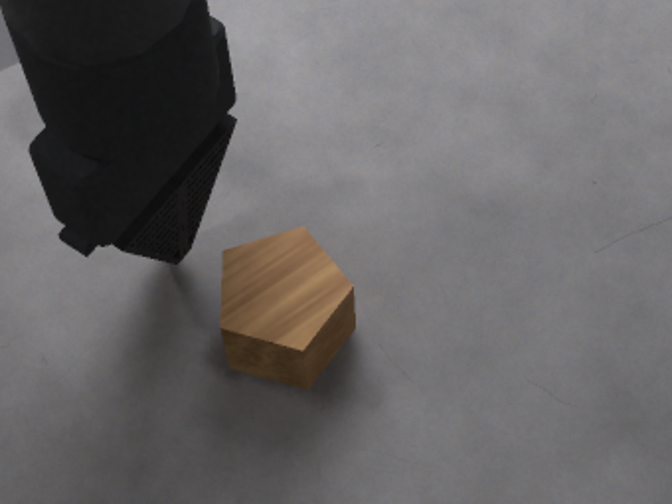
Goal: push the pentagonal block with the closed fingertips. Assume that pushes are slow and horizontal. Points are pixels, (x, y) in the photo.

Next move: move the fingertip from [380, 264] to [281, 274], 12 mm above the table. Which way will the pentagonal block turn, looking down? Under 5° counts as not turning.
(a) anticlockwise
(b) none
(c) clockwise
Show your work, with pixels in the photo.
In the photo, it goes mostly left.
The center of mass is at [283, 309]. Projected to the push's height, it's at [285, 317].
The push's line passes above the center of mass.
Pushing left, above the center of mass, turns it counterclockwise.
Answer: a
